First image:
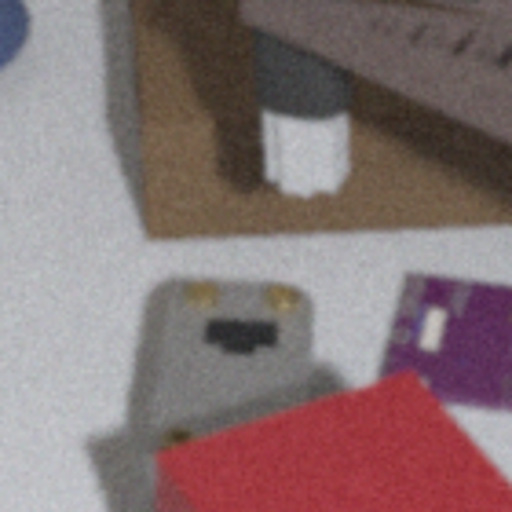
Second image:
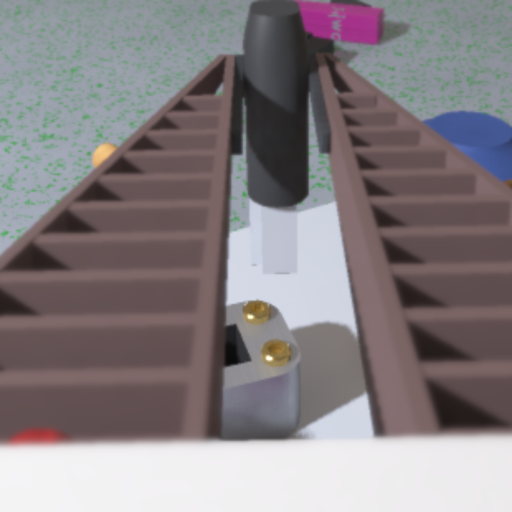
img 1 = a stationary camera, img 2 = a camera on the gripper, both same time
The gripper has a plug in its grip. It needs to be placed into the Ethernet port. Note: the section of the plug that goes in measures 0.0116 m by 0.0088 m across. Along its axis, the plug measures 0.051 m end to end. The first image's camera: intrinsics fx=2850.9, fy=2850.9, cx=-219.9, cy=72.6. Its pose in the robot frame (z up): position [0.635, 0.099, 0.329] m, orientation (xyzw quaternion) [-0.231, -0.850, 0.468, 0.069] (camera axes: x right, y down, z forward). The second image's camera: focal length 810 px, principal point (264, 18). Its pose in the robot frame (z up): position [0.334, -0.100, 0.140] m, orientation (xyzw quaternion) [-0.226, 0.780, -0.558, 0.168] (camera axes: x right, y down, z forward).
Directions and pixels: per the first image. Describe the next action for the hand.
Tilt the plug's upper end 3° right, pivoting on its bottom. Turn it 17° counterclockwise, as seen from its upper end. Move the plug 11.3 mm left and 7.4 mm toward the camera. Then slide it straight in.
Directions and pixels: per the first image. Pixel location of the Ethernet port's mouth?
(241, 332)
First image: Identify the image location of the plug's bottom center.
(308, 176)
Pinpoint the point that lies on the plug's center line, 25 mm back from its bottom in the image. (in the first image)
(301, 50)
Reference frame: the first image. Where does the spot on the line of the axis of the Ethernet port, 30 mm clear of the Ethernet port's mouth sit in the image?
(239, 190)
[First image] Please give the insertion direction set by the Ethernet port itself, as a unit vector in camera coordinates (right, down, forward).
[0.10, 0.83, 0.55]
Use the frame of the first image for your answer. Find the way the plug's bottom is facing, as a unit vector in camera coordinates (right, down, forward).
[0.14, 0.83, 0.54]
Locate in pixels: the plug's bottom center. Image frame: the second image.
(279, 257)
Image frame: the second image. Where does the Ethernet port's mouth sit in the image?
(227, 345)
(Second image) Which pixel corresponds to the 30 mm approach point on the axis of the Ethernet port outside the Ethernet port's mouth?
(224, 225)
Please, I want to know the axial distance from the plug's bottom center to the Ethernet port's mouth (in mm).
27.6 mm
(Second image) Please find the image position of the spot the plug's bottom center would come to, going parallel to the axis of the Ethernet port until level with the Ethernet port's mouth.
(279, 371)
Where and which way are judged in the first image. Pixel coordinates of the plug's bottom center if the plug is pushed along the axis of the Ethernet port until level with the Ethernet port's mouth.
(307, 305)
